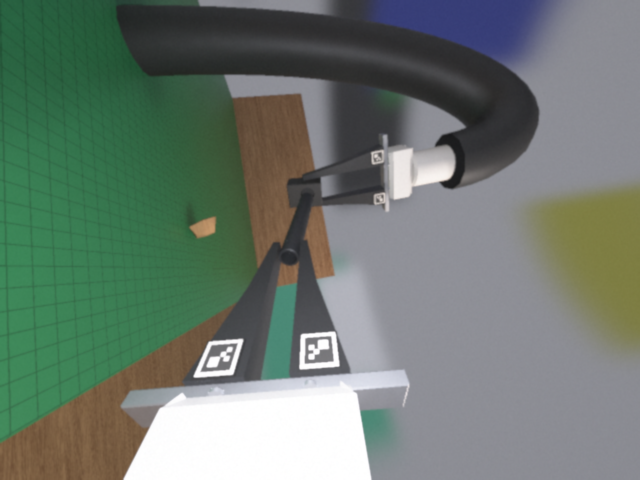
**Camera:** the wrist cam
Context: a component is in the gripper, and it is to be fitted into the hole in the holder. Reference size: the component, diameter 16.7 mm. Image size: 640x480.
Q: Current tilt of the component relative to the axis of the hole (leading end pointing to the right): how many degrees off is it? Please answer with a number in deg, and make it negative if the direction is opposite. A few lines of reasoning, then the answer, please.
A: Leading end at x=307, y=198
50 mm back along its center line: x=301, y=216
If it were straight, that would be at x=305, y=215
The difference has a component of 3.4 px to the left
At about 0.94 px/mm, that's 3.4 / 0.94 = 3.6 mm
Its back end leans asin(3.6 / 50) = 4° that way, so its leading end points to the right
Final answer: 4
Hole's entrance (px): x=307, y=194
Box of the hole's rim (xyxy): [300, 187, 314, 200]
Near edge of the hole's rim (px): x=308, y=187
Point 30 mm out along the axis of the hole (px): x=306, y=202
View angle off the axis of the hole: 20°
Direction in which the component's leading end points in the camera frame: [0.07, -0.54, 0.84]
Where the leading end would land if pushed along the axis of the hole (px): x=307, y=193
